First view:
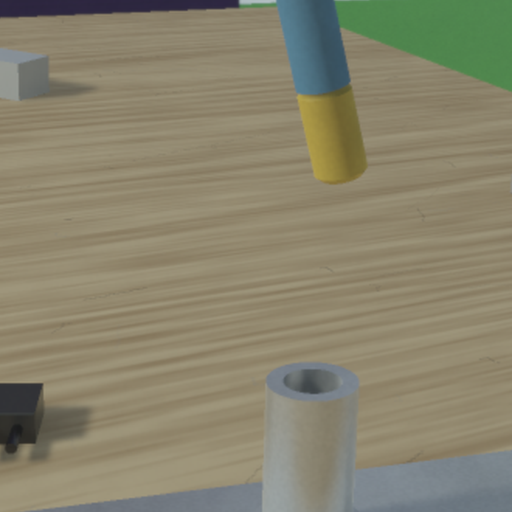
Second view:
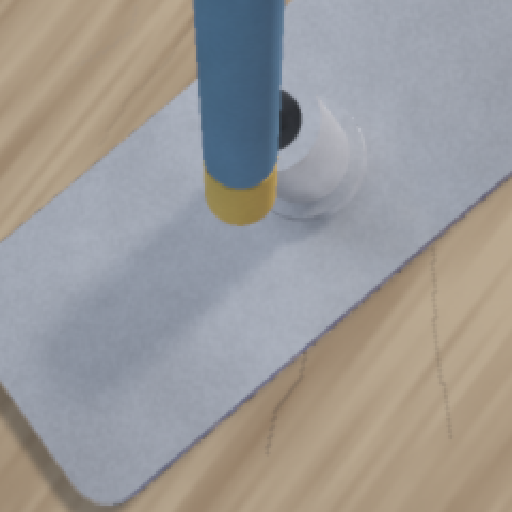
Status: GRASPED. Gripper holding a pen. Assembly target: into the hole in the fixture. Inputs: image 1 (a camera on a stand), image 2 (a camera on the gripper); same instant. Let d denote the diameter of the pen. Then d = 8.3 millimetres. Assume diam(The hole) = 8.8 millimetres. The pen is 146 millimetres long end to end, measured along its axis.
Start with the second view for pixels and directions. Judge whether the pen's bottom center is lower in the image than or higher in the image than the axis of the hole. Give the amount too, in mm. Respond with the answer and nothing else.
lower, 14.7 mm

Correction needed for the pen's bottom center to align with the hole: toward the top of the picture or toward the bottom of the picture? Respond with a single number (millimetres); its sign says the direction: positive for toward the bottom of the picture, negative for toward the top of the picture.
-14.7

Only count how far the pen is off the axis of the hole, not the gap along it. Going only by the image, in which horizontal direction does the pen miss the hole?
Rightward

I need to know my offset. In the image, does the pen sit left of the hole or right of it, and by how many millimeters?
Right of it, 2.2 mm

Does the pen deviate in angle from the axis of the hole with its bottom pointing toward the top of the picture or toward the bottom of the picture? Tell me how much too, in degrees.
down, 8 deg
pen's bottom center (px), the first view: (342, 176)
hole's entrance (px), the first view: (312, 381)
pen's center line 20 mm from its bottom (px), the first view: (315, 50)
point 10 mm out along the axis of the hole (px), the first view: (315, 318)
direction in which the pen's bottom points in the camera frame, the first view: [0.17, 0.91, 0.38]
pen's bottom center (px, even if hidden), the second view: (240, 193)
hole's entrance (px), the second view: (269, 120)
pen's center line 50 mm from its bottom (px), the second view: (239, 28)
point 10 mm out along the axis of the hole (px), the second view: (253, 103)
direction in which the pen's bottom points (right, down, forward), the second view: [-0.03, 0.46, 0.89]
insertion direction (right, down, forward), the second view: [0.17, 0.33, 0.93]
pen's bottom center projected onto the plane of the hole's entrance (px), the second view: (285, 231)
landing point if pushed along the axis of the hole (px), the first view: (334, 343)

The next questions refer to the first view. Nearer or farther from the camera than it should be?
farther

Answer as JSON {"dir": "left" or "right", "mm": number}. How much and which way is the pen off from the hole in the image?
{"dir": "right", "mm": 3.1}

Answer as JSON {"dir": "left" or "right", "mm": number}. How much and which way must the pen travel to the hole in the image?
{"dir": "left", "mm": 3.1}
